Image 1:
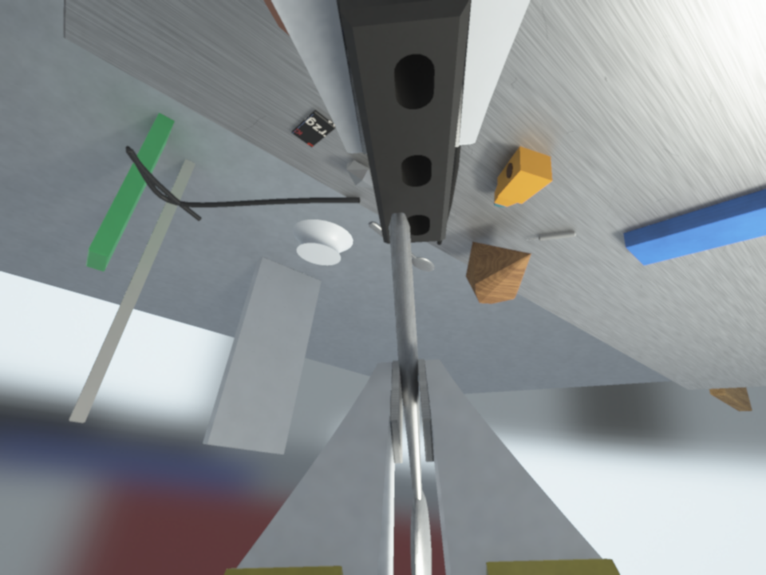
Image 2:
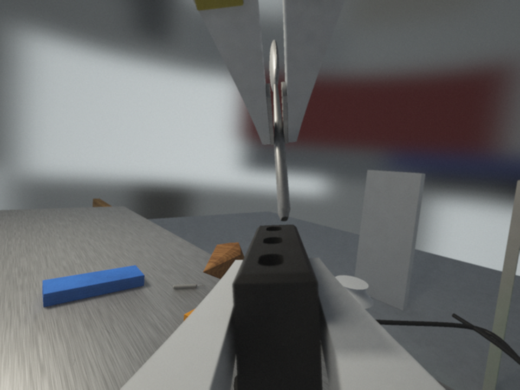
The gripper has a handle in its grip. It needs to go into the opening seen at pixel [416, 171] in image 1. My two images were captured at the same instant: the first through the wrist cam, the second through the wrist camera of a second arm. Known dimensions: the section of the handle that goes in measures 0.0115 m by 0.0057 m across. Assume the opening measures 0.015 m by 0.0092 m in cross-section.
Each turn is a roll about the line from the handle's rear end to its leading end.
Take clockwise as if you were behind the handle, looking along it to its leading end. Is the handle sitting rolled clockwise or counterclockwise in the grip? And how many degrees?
Counterclockwise, 8.0°
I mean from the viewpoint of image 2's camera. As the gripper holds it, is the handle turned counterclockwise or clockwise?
Clockwise
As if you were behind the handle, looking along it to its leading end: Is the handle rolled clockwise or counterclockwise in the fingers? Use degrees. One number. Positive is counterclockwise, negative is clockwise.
8.0
